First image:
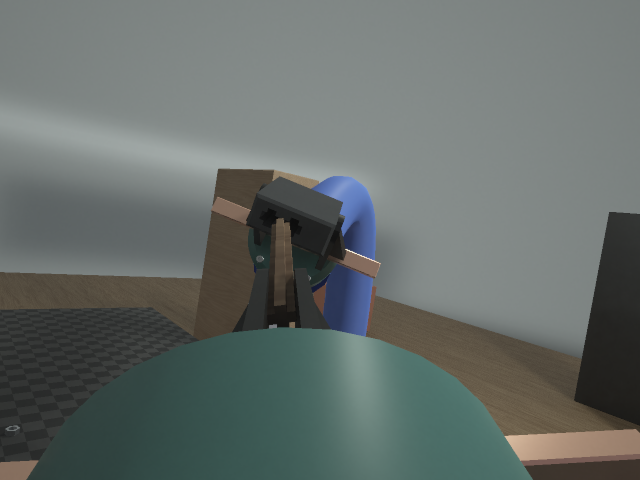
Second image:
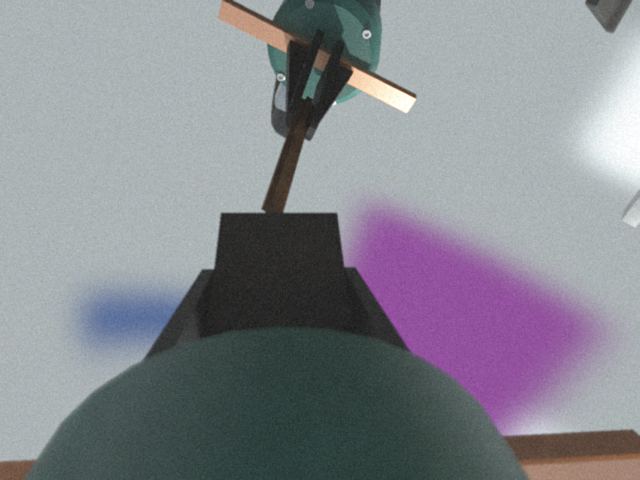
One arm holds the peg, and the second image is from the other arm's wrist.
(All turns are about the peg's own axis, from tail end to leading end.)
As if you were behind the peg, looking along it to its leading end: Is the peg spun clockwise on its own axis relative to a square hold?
no
